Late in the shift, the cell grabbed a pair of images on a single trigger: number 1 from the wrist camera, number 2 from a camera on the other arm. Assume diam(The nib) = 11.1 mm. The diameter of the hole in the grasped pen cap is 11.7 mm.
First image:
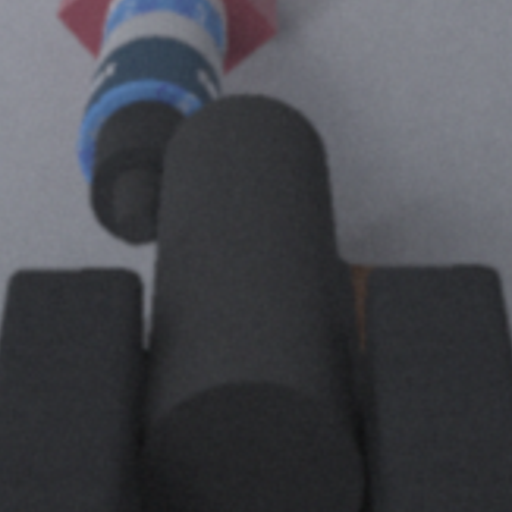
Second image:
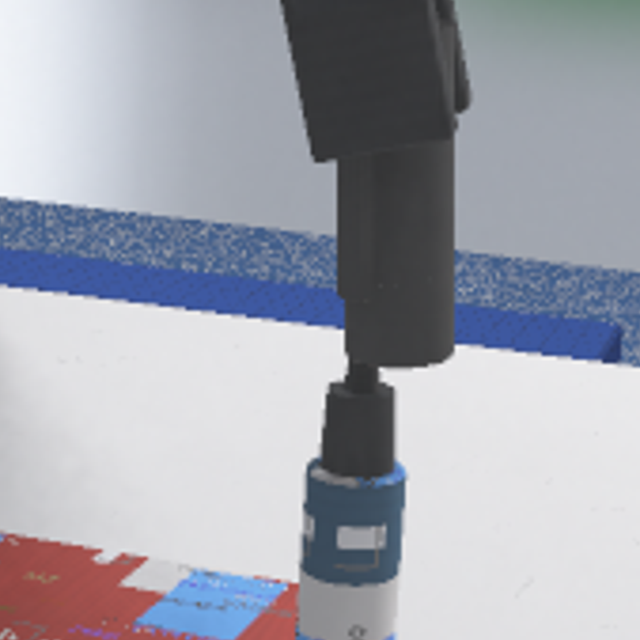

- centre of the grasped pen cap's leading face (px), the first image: (246, 169)
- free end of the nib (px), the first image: (136, 229)
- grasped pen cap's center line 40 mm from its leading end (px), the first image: (248, 427)
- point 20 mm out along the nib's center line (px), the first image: (120, 333)
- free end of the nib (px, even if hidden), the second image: (365, 337)
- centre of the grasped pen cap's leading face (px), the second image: (399, 354)
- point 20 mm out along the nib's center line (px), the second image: (374, 200)
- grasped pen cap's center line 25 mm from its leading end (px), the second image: (399, 177)
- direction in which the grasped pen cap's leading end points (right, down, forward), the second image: [-0.01, 0.99, 0.13]
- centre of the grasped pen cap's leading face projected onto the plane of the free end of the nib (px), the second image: (399, 358)
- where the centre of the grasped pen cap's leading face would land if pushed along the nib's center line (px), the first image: (246, 166)
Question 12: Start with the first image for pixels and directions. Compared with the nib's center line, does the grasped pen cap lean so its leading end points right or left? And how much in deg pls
left, 1 degree
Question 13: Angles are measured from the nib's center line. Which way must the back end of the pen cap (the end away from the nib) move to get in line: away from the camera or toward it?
Toward it
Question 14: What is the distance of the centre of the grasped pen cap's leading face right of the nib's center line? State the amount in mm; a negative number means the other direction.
9.6
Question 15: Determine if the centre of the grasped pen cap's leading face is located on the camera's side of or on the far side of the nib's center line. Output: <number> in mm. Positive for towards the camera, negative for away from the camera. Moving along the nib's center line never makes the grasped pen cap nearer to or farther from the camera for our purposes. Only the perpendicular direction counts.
6.9
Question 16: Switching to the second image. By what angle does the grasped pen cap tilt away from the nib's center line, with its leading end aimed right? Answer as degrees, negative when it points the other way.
4
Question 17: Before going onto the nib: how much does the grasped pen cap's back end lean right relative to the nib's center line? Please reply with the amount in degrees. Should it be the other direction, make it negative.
-4
